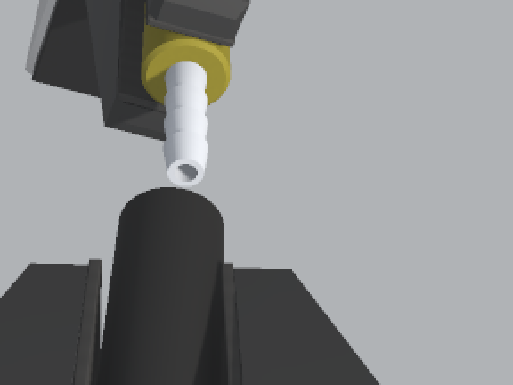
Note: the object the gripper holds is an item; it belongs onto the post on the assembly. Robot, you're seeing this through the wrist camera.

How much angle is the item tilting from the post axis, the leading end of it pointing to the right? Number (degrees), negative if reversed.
3
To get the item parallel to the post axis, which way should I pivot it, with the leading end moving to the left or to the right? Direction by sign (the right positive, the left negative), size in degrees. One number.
-3
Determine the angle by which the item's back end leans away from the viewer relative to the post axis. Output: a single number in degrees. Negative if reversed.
-1
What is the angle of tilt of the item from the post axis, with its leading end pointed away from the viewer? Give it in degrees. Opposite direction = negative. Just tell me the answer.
1
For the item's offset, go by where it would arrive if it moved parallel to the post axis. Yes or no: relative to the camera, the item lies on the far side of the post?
No
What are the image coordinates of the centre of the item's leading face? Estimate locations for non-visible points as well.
(171, 225)
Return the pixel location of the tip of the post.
(185, 172)
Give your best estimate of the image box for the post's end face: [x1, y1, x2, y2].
[167, 159, 204, 186]
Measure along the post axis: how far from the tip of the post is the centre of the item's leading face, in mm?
11.4 mm
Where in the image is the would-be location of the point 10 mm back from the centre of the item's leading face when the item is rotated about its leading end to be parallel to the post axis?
(170, 306)
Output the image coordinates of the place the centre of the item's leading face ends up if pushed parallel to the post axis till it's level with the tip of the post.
(172, 147)
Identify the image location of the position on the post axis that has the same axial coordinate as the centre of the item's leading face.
(185, 252)
